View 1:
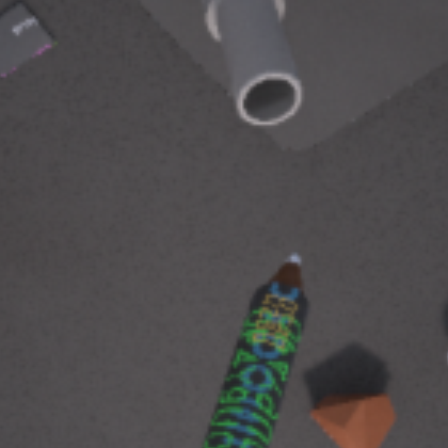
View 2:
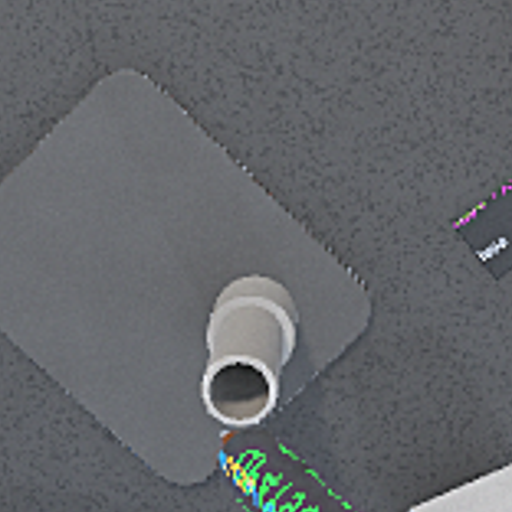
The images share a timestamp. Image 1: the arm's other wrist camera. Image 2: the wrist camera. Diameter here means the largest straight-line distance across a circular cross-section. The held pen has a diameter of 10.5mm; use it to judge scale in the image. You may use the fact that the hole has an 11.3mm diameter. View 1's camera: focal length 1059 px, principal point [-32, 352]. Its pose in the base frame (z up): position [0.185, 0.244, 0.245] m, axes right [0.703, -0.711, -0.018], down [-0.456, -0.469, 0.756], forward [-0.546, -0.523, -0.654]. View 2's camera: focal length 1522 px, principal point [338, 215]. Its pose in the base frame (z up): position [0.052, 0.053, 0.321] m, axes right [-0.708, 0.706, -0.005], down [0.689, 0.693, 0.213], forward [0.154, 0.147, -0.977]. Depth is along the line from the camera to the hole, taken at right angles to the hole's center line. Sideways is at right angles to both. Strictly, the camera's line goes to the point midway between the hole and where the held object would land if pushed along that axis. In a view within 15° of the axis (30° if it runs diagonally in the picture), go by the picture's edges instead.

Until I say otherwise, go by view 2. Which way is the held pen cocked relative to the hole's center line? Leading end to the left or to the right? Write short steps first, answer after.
Leading end at [224, 435]
20 mm back along its center line: [264, 476]
If it were straight, that would be at [213, 483]
The difference has a component of 49.0 px to the right
At about 6.89 px/mm, that's 49.0 / 6.89 = 7.1 mm
Its tail end leans asin(7.1 / 20) = 21° that way, so its leading end points to the left
Final answer: left
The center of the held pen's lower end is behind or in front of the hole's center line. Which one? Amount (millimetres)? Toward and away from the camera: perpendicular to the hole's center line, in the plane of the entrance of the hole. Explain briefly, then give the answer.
View 2: leading end at [224, 435], hole at [239, 391]
View 1: leading end at [295, 255], hole at [269, 100]
Let g be the gap along the axis, d the offset away from view 2's camera, and s the offset to the right in view 2
s ≈ -1.0 mm
In view 2 it looks 7.2 mm out along the axis: 0.33 g + 0.94 d = 7.2
In view 1 it looks 30.1 mm out along the axis: 0.62 g - 0.64 d - 0.46 s = 30.1
Solving: g = 40.9 mm, d = -6.7 mm
Final answer: in front, 6.7 mm
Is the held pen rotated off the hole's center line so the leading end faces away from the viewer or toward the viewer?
away
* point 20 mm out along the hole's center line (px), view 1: [286, 159]
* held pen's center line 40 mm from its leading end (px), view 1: [247, 409]
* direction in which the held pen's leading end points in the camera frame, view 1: [0.39, -0.72, 0.58]
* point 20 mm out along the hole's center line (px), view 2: [231, 429]
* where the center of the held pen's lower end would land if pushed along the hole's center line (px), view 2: [241, 356]
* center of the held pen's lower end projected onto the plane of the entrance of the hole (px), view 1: [260, 125]
